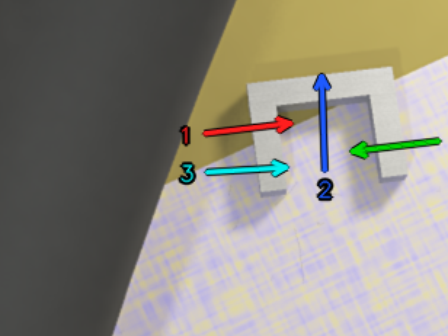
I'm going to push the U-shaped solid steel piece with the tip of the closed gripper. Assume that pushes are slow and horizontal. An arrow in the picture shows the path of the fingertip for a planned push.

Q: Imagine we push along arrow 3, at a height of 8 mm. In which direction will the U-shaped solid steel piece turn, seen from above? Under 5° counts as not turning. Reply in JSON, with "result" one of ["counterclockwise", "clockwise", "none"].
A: {"result": "counterclockwise"}
